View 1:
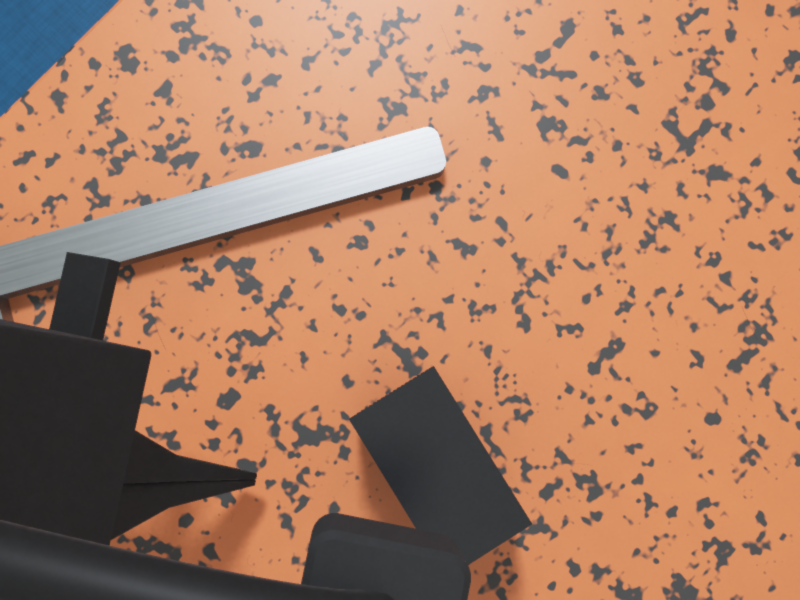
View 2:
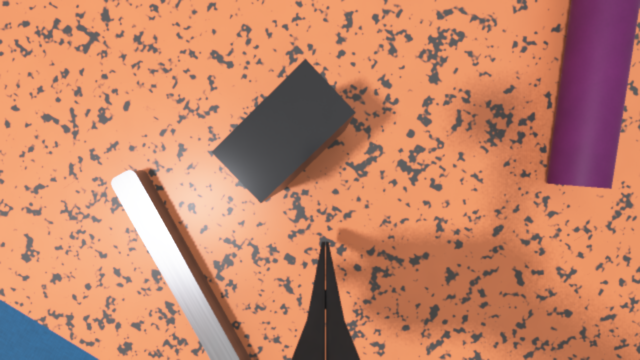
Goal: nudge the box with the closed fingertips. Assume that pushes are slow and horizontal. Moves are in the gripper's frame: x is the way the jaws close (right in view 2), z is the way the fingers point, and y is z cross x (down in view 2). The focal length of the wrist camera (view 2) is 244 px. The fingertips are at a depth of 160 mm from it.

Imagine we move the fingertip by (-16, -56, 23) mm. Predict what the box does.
It slides along with almost no turn.

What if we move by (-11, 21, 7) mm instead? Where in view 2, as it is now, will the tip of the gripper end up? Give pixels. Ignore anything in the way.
(310, 262)

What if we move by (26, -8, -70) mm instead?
(395, 354)

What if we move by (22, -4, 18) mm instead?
(355, 225)
